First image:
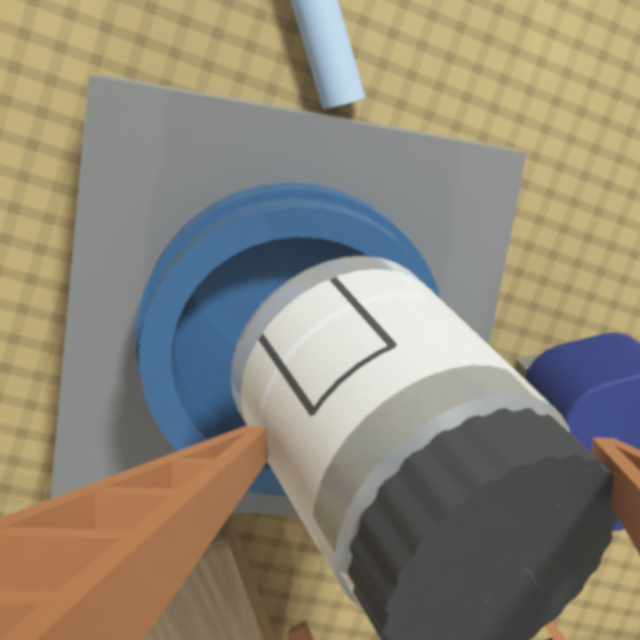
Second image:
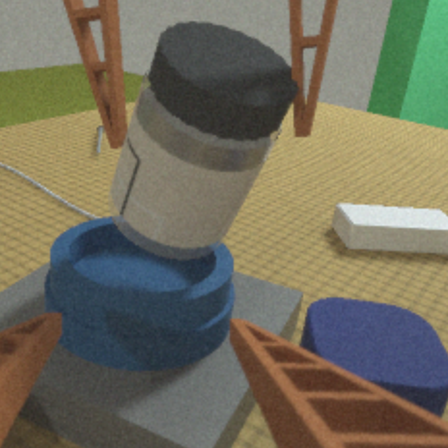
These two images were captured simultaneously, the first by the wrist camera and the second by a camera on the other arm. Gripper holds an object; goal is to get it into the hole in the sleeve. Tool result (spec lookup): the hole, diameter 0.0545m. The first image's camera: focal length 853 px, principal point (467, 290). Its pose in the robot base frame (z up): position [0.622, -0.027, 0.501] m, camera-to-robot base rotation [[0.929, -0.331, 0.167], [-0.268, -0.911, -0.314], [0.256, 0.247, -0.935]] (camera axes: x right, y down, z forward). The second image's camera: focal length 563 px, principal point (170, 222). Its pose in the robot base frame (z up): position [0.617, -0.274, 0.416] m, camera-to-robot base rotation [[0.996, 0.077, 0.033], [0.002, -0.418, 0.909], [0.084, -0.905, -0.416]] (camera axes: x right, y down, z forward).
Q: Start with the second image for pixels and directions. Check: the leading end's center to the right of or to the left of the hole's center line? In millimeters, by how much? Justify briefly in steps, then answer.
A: Leading end at (166, 214), hole at (143, 252)
Gap along the axis ≈ 14.3 mm
Pushed straight in, it lands at (163, 249)
Its miss has a component of 20.4 px to the right
Scale that way ≈ 2.69 px/mm
Offset = 20.4 / 2.69 = 7.6 mm
Answer: Right, 7.6 mm
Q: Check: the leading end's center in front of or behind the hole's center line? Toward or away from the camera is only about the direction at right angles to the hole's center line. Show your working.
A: The second image: leading end at (166, 214), hole at (143, 252)
The first image: leading end at (335, 350), hole at (300, 357)
Let g be the gap along the axis, d the offset away from the second image's camera, and s the offset to the right in the second image
s ≈ 7.6 mm
In the second image it looks 14.4 mm out along the axis: 0.88 g + 0.47 d - 0.01 s = 14.4
In the first image it looks 0.1 mm out along the axis: 0.33 g - 0.94 d - 0.11 s = 0.1
Solving: g = 14.3 mm, d = 4.0 mm
Answer: Behind
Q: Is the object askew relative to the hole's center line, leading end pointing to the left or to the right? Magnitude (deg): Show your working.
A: Leading end at (166, 214)
50 mm back along its center line: (213, 102)
If it were straight, that would be at (179, 76)
The difference has a component of 33.6 px to the right
At about 3.16 px/mm, that's 33.6 / 3.16 = 10.6 mm
Its back end leans asin(10.6 / 50) = 12° that way, so its leading end points to the left
Answer: Left, 12 degrees
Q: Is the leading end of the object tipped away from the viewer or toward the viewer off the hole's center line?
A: Away
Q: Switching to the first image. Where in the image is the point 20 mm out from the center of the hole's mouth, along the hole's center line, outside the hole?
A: (308, 389)
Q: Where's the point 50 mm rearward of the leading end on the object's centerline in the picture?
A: (460, 507)
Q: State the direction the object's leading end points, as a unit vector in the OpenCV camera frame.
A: [-0.52, -0.46, 0.72]
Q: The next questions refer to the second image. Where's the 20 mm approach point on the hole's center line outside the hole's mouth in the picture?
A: (146, 203)
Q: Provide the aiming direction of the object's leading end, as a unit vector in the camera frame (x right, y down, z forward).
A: [-0.29, 0.67, 0.68]
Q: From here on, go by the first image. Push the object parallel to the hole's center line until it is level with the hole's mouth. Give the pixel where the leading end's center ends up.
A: (328, 330)
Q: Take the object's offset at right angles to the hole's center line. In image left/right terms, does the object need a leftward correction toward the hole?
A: Yes
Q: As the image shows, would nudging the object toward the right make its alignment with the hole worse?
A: Yes
